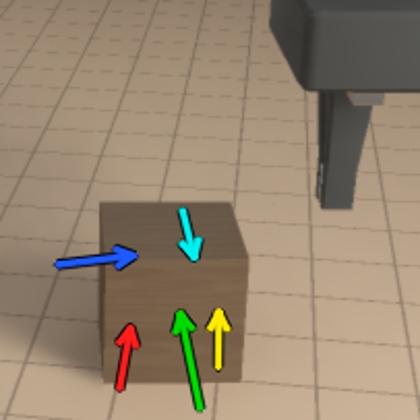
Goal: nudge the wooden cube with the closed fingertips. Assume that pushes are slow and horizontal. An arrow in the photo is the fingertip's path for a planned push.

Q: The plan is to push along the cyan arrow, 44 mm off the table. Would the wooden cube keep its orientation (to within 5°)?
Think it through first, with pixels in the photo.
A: The push goes from (182, 210) to (194, 257).
In the photo, it goes mostly down.
The center of mass is at (168, 290). Projected to the push's height, it's at (169, 265).
The push's line passes right of the center of mass.
Pushing down, right of the center of mass, turns it clockwise.
Answer: No.
